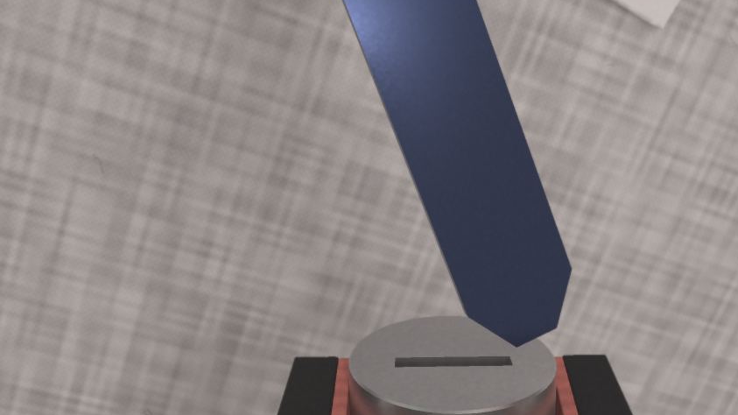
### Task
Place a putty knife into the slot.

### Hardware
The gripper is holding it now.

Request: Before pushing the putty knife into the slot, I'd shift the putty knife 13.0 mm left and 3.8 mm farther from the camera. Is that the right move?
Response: No. Swing the putty knife's rear end 20° right and 3° farther from the camera, pivoting on its tip. Turn it 12° clockwise, as seen from its rear end. Then make that move, and guide it straight in.
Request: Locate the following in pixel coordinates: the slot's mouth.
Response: (453, 361)
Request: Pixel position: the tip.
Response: (535, 336)
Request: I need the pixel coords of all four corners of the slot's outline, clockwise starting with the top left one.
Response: (395, 357), (509, 356), (512, 365), (394, 367)
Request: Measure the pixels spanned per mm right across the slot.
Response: 6.1
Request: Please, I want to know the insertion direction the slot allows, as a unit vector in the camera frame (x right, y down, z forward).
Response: [0.01, 0.98, 0.17]
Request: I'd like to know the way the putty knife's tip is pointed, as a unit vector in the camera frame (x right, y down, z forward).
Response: [0.36, 0.92, 0.17]
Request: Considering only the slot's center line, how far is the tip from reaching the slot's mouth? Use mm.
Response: 6.7 mm
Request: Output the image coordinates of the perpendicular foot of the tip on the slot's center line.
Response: (453, 323)
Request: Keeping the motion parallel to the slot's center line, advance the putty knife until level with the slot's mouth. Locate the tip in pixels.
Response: (534, 377)
